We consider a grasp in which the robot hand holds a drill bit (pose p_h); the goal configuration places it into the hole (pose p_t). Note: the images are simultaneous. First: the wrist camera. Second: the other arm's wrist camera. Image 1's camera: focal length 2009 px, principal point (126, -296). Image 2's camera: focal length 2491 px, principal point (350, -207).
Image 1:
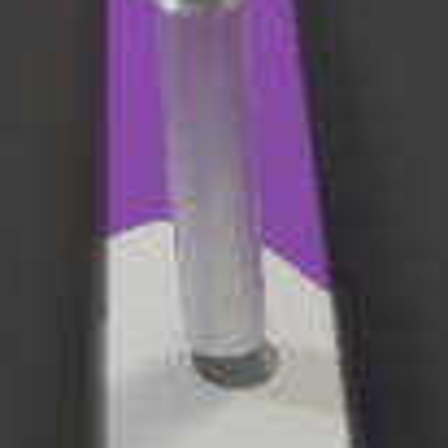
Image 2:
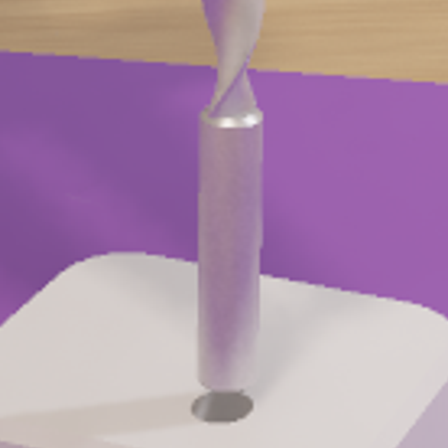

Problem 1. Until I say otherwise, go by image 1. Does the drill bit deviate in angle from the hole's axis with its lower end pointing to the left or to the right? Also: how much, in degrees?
right, 4°
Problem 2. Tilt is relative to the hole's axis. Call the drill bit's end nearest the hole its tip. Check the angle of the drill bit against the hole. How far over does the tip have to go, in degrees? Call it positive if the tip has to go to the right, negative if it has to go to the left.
-4°
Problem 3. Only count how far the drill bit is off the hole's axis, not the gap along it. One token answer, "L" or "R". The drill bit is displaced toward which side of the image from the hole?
L
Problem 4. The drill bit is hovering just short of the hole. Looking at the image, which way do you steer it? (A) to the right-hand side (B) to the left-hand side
A
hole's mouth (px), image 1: (235, 359)
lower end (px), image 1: (224, 335)
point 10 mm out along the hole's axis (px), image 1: (236, 266)
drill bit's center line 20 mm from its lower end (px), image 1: (211, 144)
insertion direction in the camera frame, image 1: [0.01, 0.92, 0.38]
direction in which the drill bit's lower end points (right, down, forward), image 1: [0.07, 0.92, 0.38]
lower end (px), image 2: (227, 381)
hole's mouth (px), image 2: (222, 406)
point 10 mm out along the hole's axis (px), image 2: (218, 333)
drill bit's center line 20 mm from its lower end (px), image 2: (229, 231)
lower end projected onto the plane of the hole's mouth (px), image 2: (228, 403)
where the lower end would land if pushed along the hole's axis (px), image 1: (224, 361)
